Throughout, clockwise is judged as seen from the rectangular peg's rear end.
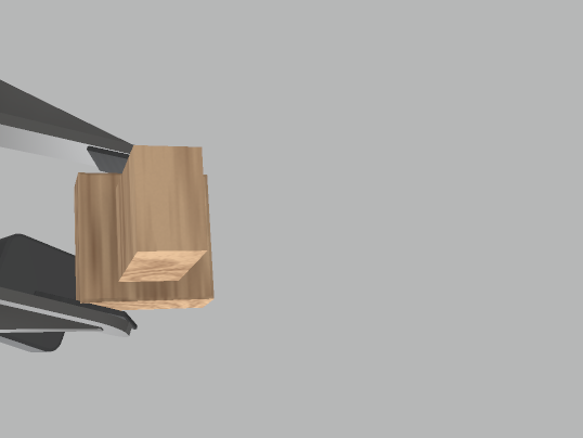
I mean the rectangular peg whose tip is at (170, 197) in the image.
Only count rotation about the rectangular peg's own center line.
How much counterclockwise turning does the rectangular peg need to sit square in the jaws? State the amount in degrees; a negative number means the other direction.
+19
